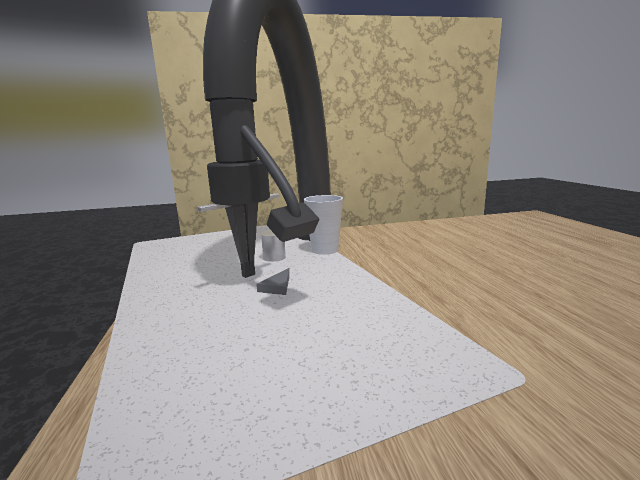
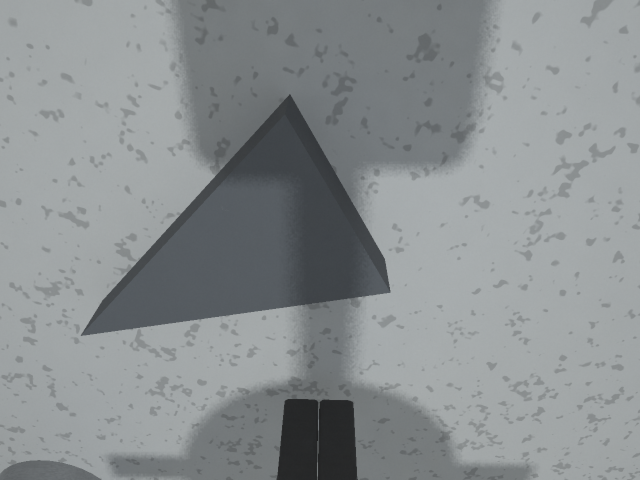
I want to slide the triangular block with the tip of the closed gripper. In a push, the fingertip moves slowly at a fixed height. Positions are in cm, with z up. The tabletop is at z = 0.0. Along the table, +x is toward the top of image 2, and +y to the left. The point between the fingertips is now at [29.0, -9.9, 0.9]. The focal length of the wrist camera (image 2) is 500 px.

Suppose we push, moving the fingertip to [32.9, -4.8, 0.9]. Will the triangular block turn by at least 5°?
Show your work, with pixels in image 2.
The push goes from [318, 412] to [89, 292].
In image 2, it goes mostly left.
The center of mass is at [249, 241]. Projected to the push's height, it's at [248, 247].
The push's line passes below the center of mass.
Pushing left, below the center of mass, turns it clockwise.
Answer: Yes.

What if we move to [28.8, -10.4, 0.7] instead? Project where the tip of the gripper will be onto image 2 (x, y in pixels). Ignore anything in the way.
[337, 413]

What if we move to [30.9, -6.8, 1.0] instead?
[188, 362]
